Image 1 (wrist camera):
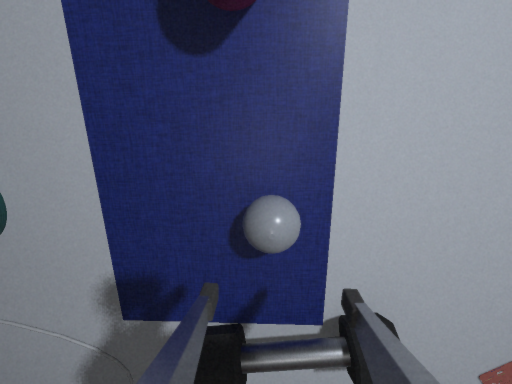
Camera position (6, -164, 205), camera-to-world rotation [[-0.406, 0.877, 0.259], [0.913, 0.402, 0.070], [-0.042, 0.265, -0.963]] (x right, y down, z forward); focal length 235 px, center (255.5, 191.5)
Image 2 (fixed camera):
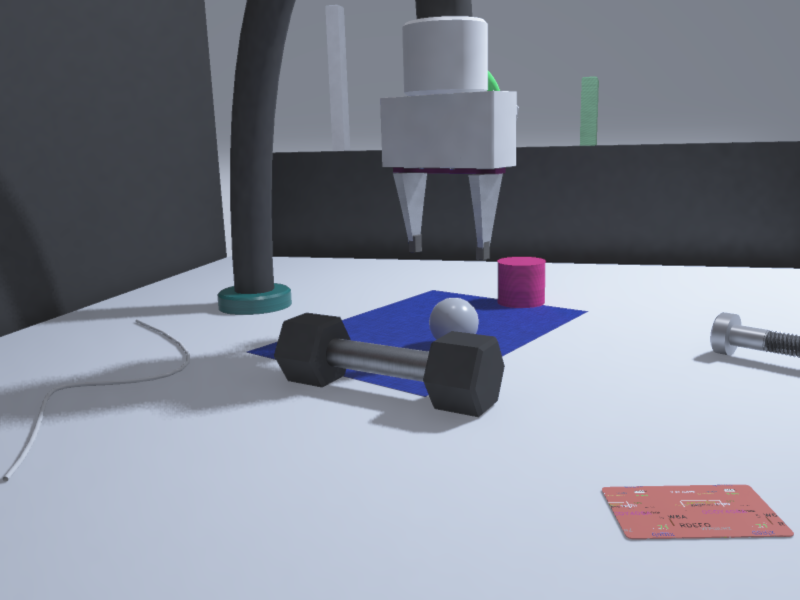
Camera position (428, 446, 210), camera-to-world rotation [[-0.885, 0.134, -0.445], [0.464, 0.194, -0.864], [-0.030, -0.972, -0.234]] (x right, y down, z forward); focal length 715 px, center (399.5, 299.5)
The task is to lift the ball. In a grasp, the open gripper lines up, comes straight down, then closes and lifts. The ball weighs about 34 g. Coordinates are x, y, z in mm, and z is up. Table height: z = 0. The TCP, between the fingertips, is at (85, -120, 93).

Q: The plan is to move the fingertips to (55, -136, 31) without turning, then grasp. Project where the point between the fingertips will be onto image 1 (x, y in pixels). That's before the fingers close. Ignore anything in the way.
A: (272, 202)

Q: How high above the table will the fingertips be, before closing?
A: 31 mm

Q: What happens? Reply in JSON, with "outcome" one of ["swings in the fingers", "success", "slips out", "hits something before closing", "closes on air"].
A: {"outcome": "slips out"}

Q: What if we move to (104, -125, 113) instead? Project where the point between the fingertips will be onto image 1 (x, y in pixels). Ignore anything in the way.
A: (254, 346)

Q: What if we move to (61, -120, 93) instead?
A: (298, 259)

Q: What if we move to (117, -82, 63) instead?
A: (305, 318)

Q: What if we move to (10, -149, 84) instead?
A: (290, 146)
